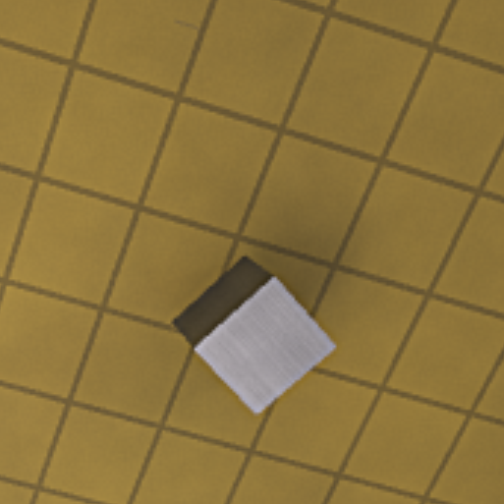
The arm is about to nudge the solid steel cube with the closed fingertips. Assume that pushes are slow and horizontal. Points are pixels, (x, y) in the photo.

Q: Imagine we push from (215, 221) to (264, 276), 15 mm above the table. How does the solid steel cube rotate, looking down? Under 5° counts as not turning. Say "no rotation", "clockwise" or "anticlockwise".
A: clockwise
